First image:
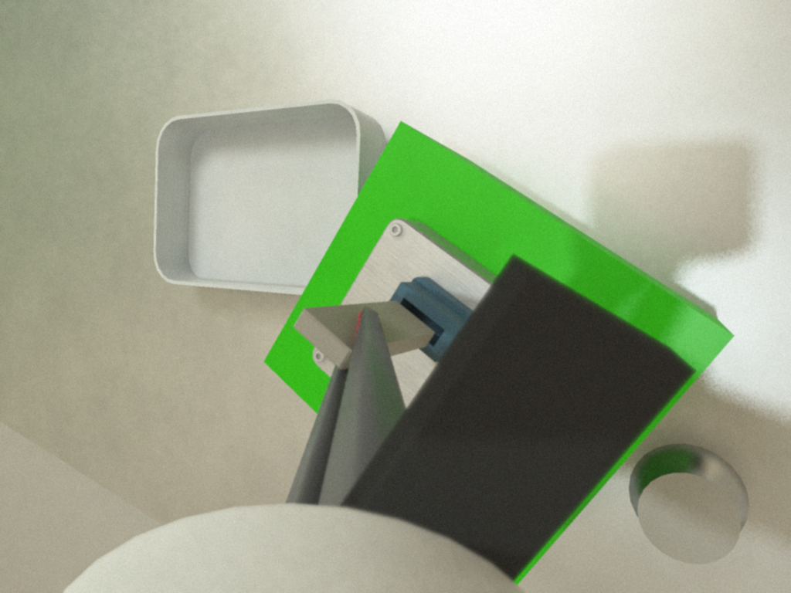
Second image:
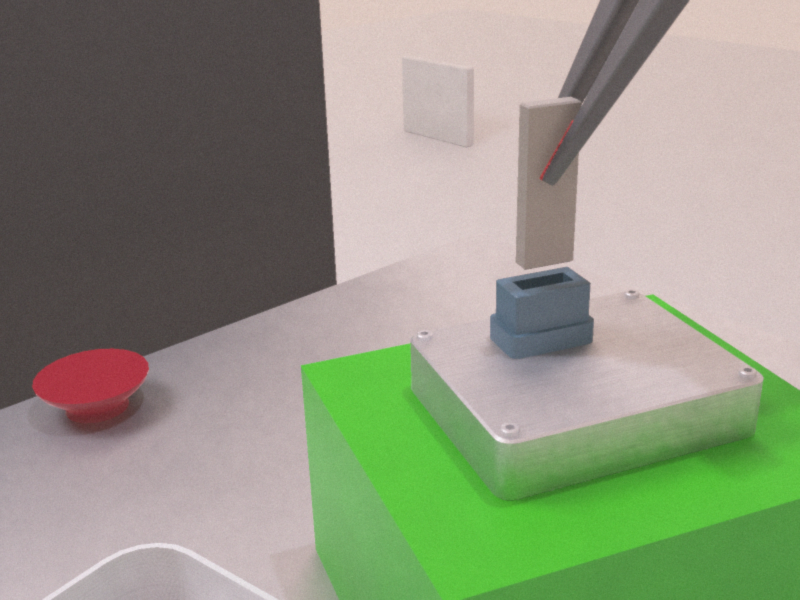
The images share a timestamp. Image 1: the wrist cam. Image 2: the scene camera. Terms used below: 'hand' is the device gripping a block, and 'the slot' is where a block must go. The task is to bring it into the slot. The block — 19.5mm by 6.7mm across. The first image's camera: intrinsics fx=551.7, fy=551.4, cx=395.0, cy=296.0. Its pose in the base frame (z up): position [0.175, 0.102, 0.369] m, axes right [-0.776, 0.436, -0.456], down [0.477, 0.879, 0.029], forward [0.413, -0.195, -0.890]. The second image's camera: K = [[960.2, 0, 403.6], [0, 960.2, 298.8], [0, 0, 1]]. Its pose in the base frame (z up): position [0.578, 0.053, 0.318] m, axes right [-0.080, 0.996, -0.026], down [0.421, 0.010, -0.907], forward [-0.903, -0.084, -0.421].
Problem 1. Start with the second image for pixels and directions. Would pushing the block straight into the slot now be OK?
Yes. It's lined up and straight, so slide it straight in.

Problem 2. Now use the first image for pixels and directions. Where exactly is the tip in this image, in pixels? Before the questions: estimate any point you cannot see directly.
[411, 323]

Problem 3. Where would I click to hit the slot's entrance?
[418, 321]

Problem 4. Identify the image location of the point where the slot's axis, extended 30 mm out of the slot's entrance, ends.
[380, 328]

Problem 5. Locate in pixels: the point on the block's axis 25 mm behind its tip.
[378, 328]

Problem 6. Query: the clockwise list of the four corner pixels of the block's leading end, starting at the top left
[396, 302], [433, 332], [425, 344], [389, 314]

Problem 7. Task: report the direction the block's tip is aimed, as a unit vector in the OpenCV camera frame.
[0.46, -0.03, 0.89]

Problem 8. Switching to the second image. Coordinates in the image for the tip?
[544, 263]

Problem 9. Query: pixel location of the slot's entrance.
[543, 281]

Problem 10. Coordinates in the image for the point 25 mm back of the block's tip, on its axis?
[546, 196]

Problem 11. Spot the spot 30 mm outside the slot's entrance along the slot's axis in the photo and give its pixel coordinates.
[546, 201]

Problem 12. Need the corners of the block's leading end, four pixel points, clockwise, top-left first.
[518, 264], [563, 256], [570, 261], [525, 270]

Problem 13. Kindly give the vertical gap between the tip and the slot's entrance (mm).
6.9

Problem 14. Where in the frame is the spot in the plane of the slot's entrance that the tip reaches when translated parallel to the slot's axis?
[543, 280]

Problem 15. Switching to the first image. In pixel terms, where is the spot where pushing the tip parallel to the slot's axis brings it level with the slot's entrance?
[419, 322]
